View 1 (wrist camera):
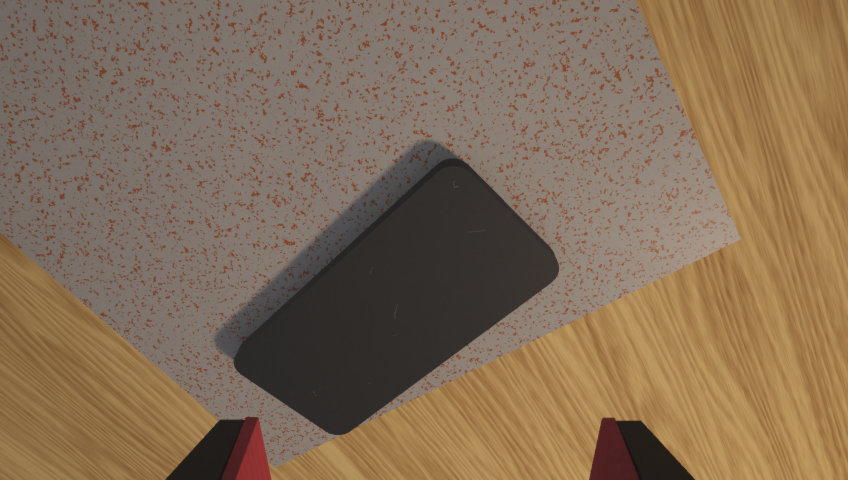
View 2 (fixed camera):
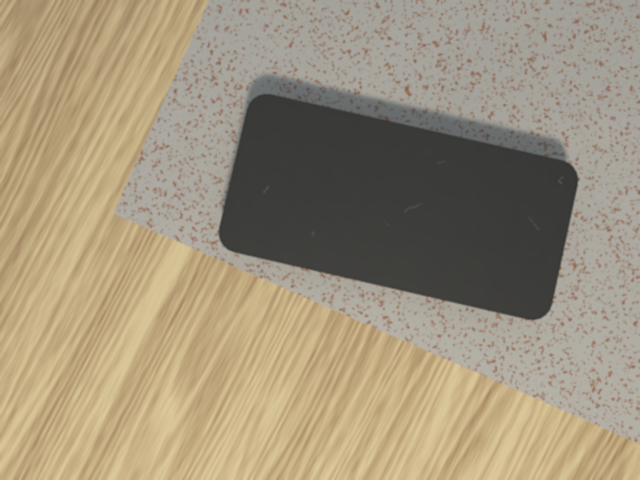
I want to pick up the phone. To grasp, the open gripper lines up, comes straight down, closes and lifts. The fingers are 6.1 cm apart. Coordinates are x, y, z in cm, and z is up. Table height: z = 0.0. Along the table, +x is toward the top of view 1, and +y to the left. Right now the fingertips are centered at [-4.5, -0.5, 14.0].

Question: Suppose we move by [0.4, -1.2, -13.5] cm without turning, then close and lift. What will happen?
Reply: A finger catches its edge, and pushes it aside.
